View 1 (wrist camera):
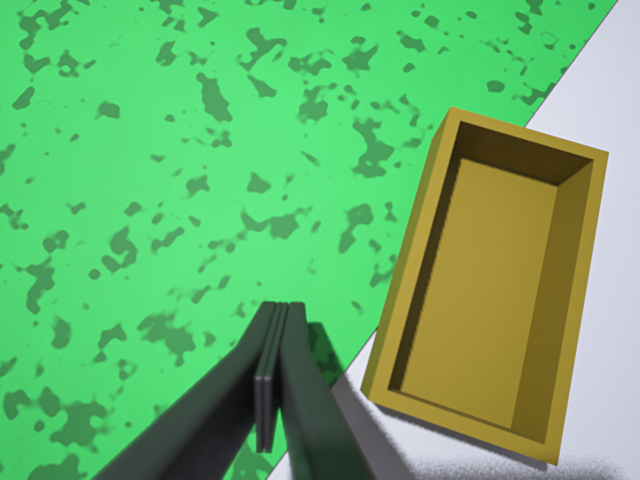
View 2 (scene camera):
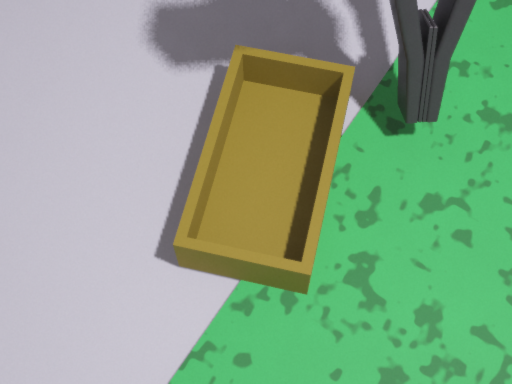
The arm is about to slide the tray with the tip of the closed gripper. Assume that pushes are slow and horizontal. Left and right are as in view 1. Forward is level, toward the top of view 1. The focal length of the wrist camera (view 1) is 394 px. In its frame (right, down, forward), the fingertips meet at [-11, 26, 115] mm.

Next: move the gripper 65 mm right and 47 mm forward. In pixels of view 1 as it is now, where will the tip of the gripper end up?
[489, 179]

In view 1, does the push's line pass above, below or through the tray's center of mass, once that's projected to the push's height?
Above it

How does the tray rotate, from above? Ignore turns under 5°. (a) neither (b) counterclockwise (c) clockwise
c
